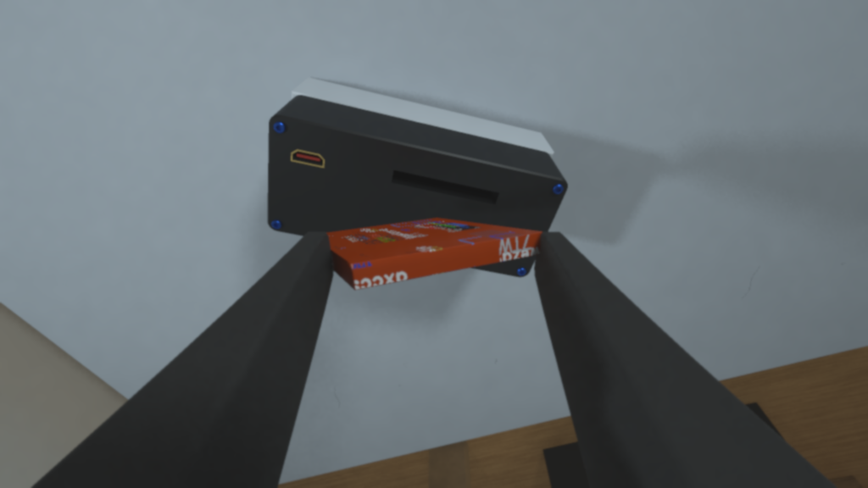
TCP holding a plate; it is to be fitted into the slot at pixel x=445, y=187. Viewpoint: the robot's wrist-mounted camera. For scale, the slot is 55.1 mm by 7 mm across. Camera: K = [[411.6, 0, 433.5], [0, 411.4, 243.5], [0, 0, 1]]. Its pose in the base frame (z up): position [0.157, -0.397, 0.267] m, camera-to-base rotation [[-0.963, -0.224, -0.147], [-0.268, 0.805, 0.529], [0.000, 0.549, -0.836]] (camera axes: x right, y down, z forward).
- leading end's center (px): (378, 233)
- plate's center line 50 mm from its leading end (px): (424, 247)
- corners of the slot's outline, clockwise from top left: (393, 169), (499, 192), (495, 204), (391, 182)
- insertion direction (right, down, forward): [0.00, -0.55, 0.84]
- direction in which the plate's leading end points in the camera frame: [-0.41, -0.11, 0.91]
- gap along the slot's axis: 45.7 mm
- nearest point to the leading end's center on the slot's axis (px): (448, 235)
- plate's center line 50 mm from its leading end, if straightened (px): (359, 317)
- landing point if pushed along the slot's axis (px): (388, 185)
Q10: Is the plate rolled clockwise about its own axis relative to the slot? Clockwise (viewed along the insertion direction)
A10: no
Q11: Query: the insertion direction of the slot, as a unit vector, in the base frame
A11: [0.00, 0.00, -1.00]
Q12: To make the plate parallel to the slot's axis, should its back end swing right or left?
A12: left
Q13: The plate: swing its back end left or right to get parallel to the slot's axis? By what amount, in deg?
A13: left, 21°
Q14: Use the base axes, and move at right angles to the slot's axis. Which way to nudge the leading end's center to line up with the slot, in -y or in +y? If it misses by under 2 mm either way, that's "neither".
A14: -y
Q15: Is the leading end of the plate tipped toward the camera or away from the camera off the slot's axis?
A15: away
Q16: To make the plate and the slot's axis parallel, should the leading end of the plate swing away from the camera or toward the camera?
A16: toward
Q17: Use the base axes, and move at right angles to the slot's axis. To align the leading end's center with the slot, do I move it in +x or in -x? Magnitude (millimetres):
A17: -x, 28.4 mm
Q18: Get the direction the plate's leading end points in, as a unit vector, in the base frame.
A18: [0.28, 0.50, -0.82]
